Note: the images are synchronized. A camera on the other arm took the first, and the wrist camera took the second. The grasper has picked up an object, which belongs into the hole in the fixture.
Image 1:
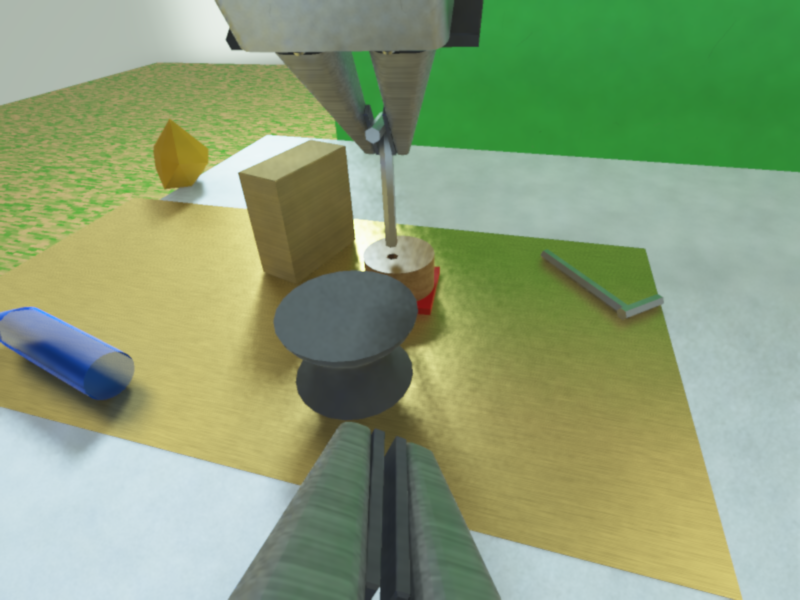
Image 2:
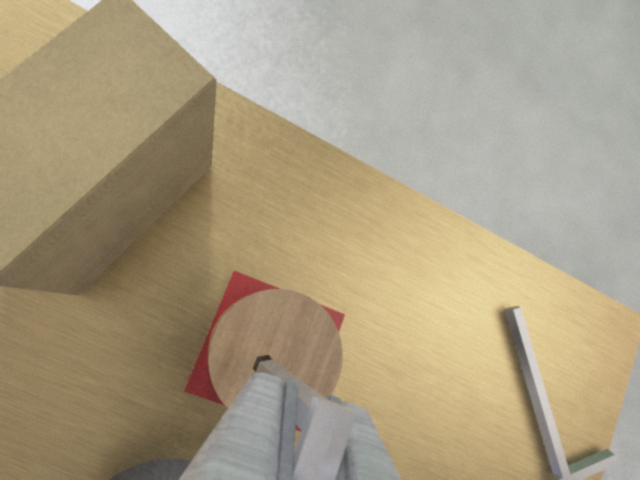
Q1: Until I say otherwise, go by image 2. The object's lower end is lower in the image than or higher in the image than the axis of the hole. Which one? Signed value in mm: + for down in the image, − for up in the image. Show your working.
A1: Leading end at (267, 371), hole at (264, 366)
Gap along the axis ≈ 8.9 mm
Pushed straight in, it lands at (263, 368)
Its miss has a component of 2.0 px down in the image
Scale that way ≈ 3.06 px/mm
Offset = 2.0 / 3.06 = 0.7 mm
Final answer: 0.7
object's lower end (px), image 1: (391, 245)
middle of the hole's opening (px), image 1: (392, 256)
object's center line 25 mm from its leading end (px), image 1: (389, 208)
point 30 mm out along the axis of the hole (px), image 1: (390, 213)
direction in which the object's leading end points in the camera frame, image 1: [0.04, 0.80, 0.59]
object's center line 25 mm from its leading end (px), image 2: (279, 382)
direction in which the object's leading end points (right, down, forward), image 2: [-0.23, 0.14, 0.96]
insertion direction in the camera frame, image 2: [-0.23, 0.14, 0.96]
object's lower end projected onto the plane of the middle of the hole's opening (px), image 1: (392, 257)
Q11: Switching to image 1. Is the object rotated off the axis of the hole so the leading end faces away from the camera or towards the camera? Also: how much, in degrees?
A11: 0°
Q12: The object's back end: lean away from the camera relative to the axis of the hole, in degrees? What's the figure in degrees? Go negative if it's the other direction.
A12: 0
